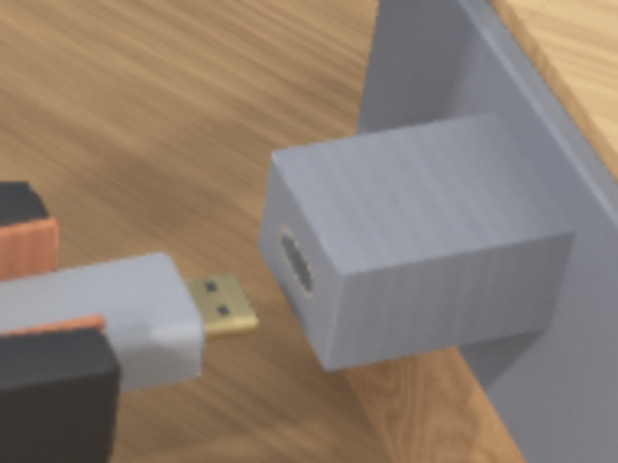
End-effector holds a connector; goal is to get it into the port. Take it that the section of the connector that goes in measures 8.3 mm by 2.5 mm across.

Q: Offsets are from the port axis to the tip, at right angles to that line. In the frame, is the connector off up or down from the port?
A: down
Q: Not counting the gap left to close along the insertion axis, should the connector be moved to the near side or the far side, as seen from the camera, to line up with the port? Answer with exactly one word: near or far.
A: far
